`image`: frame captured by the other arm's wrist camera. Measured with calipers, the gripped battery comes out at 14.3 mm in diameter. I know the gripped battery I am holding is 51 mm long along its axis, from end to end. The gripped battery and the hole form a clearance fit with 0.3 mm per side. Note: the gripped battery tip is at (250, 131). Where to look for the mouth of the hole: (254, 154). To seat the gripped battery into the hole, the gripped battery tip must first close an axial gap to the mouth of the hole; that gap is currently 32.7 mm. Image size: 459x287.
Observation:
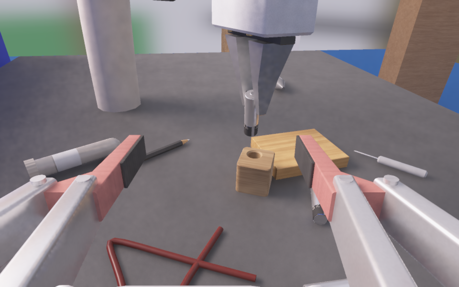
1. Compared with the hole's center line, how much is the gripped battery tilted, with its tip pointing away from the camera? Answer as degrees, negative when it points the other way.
19
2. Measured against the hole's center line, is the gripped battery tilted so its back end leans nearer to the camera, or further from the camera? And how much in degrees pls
nearer, 19°
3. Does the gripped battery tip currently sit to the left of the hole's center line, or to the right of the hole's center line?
left
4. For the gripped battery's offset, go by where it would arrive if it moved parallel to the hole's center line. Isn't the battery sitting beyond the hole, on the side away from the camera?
No
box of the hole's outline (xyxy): [247, 150, 261, 157]
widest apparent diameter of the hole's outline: 13 px
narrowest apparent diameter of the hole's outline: 7 px
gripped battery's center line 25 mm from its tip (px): (251, 114)
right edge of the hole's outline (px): (261, 154)
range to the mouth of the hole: 32.7 cm
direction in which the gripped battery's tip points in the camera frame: [0.01, 0.66, 0.76]
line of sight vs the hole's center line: 58°
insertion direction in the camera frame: [-0.03, 0.86, 0.50]
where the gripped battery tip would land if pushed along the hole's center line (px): (248, 158)
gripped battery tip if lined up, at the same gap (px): (256, 128)
